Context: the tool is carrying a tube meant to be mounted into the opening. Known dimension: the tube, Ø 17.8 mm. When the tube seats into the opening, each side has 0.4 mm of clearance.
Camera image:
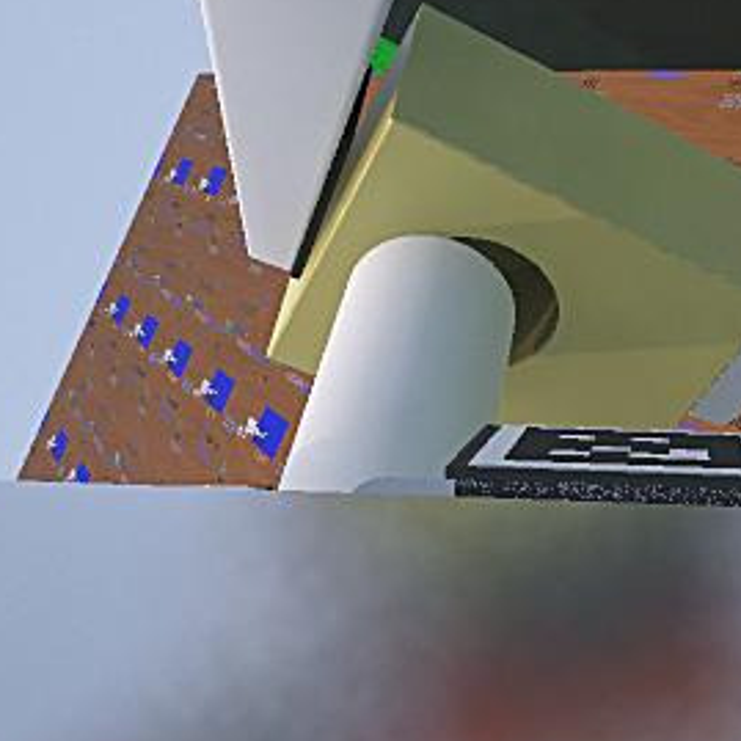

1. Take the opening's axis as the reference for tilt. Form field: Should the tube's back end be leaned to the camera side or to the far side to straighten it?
The back end should be leaned 6° to the far side.

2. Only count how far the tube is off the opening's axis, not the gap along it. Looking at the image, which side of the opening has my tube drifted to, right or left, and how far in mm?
Left, 4.2 mm

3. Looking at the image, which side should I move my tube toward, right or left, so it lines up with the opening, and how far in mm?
Right, 4.2 mm
